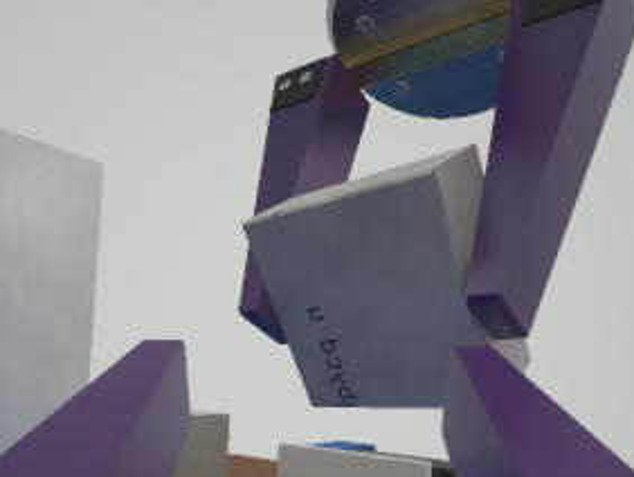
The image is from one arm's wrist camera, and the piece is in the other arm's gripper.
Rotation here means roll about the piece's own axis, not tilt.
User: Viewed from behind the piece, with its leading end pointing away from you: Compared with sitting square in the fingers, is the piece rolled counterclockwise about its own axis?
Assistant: no

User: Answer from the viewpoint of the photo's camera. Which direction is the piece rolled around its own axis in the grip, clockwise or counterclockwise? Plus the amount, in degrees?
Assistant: counterclockwise, 4 deg

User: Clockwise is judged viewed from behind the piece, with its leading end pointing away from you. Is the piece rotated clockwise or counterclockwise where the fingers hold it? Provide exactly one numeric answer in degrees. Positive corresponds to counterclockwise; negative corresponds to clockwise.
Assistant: -4

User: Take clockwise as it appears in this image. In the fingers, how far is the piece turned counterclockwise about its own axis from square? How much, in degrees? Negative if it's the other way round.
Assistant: 4
